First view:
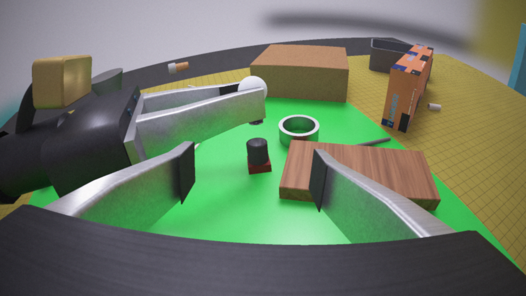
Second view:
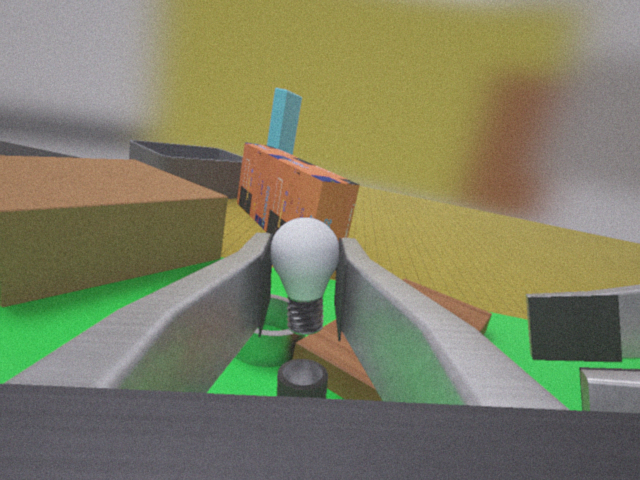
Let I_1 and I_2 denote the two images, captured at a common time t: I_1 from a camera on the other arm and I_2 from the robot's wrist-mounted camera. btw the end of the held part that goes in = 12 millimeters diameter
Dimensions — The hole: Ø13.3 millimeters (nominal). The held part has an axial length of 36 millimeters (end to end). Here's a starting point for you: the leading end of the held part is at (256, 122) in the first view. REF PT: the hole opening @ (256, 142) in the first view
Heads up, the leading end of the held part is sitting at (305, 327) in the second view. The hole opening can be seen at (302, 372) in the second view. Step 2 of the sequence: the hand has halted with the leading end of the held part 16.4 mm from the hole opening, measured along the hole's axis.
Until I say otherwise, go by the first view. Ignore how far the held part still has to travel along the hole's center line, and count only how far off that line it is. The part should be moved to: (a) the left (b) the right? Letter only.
a
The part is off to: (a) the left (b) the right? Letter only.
b
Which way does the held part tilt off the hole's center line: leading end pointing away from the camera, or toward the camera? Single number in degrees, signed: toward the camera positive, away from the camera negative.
3.8
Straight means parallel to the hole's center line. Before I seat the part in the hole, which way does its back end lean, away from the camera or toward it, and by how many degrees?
Away from the camera, by 3.8 degrees.
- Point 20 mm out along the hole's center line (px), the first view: (254, 118)
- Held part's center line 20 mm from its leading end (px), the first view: (253, 97)
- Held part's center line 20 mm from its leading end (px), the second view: (305, 269)
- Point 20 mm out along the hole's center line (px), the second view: (306, 318)
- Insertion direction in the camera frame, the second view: [-0.07, 0.96, 0.27]
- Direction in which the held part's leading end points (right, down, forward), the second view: [0.00, 0.97, 0.26]
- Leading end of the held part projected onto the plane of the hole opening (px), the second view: (302, 370)
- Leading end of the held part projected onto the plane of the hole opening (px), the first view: (258, 141)
